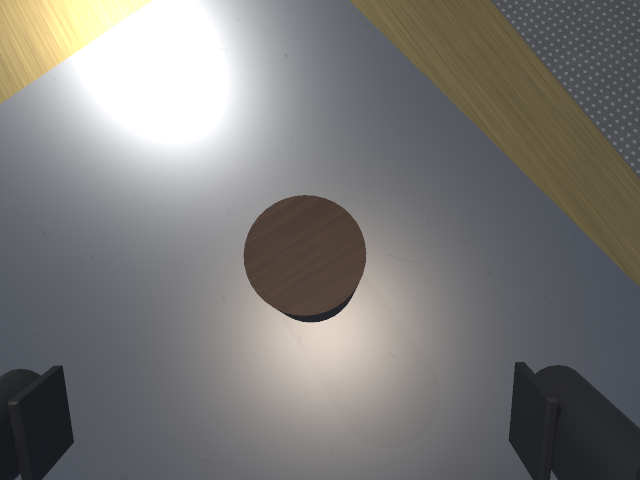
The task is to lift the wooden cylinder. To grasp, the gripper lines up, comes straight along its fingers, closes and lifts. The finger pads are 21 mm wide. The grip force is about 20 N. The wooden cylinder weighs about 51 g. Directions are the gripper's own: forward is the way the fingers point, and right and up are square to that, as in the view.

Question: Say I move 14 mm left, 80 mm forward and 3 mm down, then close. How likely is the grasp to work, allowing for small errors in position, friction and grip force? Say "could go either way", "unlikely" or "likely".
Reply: likely

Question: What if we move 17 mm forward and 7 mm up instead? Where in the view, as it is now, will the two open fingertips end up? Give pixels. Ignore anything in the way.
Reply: [102, 344] and [488, 341]

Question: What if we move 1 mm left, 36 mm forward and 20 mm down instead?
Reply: [137, 395] and [458, 393]

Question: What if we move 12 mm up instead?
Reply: [63, 359] and [514, 356]

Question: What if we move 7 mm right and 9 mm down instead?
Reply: [101, 435] and [536, 433]

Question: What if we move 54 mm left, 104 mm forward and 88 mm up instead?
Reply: [56, 84] and [299, 79]

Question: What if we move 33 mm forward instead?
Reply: [129, 343] and [467, 341]
